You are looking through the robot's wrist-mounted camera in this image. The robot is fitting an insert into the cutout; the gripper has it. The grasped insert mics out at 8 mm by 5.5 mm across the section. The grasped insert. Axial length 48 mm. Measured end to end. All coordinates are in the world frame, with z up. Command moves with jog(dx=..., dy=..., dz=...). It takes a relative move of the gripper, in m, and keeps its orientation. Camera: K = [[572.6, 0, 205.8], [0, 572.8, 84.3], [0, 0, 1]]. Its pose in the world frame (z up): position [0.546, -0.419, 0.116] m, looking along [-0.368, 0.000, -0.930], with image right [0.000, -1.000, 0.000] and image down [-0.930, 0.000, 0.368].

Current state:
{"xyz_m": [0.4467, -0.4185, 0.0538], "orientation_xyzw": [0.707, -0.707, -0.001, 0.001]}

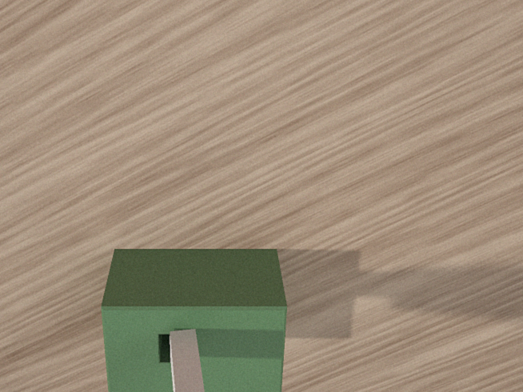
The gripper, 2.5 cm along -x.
jog(dx=-0.0250, dy=0.0000, dz=0.0000)
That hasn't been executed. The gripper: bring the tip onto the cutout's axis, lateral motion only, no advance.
jog(dx=-0.0020, dy=0.0024, dz=0.0000)
